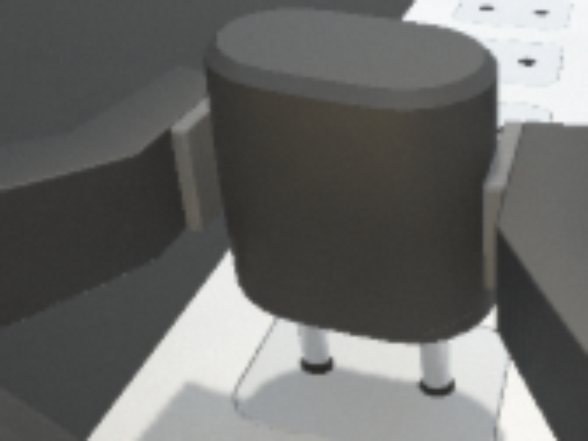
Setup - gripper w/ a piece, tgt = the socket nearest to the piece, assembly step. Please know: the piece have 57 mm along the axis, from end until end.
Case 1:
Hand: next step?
It's lined up and straight, so slide it straight in.

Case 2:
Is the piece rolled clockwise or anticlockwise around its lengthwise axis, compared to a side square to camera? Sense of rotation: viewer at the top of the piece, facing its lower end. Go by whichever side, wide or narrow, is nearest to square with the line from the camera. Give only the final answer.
Clockwise

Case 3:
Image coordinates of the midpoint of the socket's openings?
(375, 374)

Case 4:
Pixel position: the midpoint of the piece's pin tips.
(375, 369)

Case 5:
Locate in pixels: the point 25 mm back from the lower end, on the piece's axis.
(361, 249)

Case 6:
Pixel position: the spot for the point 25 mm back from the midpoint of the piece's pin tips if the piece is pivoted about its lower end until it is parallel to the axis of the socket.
(361, 249)

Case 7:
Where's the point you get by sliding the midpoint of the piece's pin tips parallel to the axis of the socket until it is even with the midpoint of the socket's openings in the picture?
(376, 374)
